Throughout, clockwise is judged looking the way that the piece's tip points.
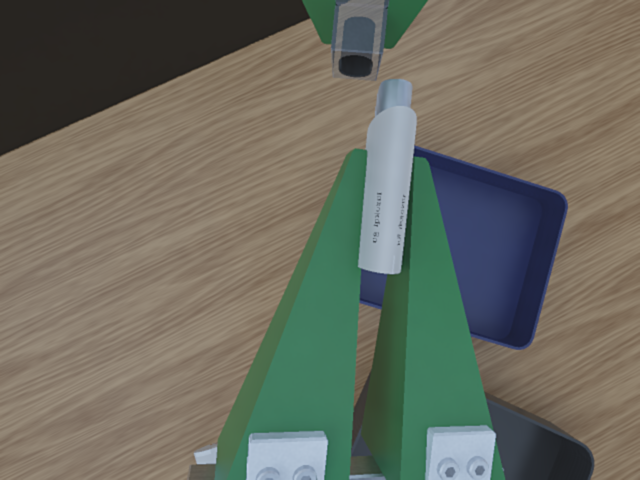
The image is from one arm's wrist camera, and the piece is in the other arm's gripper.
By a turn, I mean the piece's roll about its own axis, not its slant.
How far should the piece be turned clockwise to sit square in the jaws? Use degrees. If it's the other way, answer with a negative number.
15
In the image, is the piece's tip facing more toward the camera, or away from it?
Away
